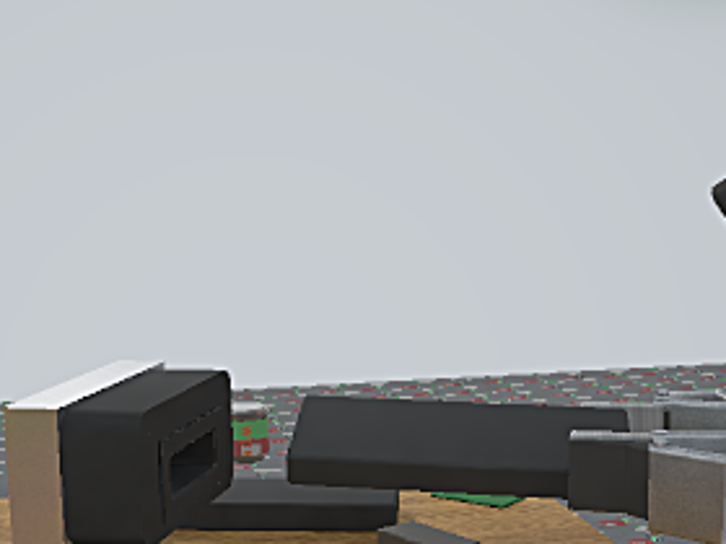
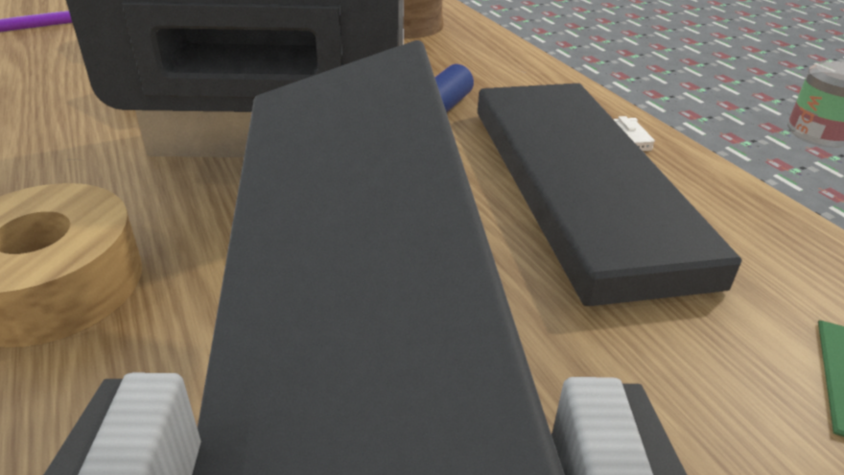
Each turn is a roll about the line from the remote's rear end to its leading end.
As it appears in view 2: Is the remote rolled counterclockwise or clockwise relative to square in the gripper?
counterclockwise
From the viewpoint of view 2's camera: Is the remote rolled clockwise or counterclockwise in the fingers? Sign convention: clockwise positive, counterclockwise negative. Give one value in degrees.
-19
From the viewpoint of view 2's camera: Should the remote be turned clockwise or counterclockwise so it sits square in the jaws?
clockwise
